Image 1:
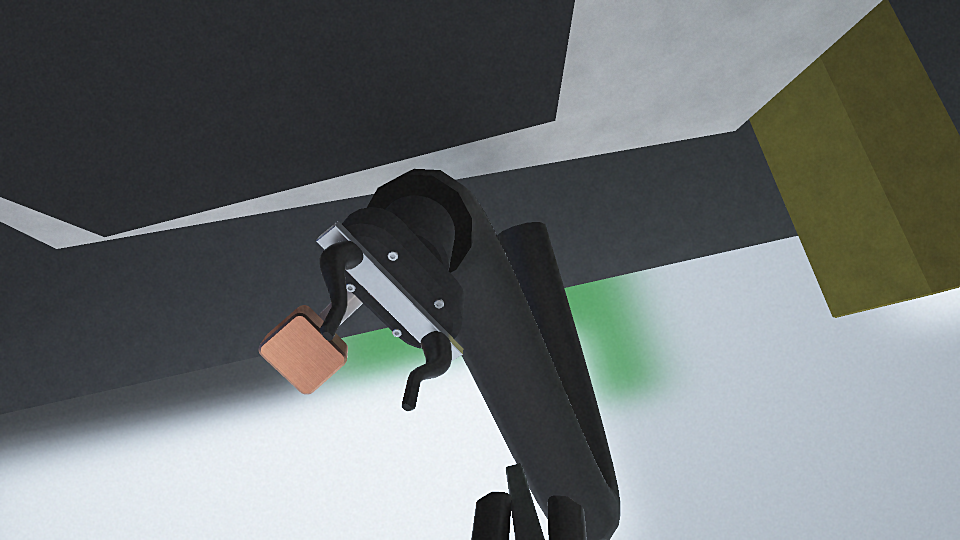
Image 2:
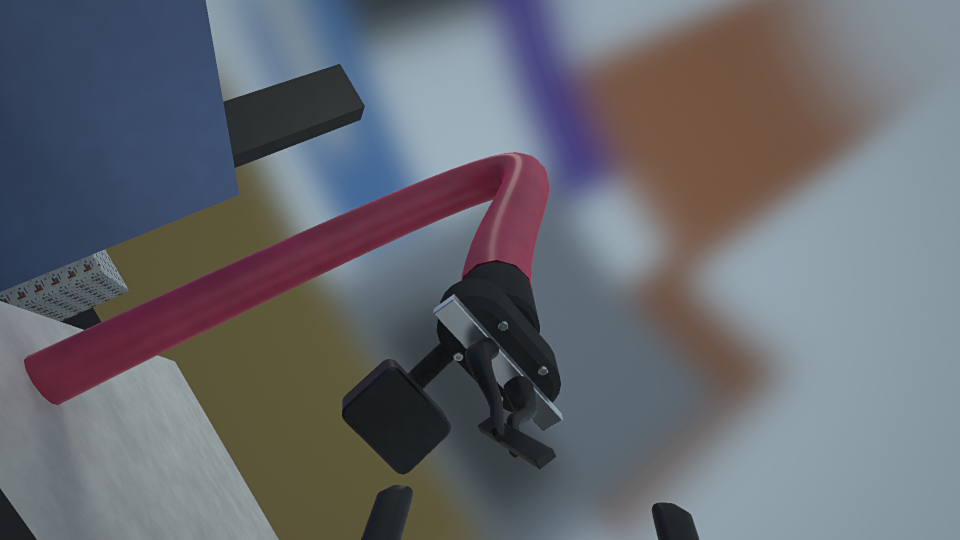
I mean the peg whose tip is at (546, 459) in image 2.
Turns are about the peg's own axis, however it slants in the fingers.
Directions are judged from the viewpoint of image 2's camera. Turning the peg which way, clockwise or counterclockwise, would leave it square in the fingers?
counterclockwise
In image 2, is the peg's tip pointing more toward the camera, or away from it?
toward
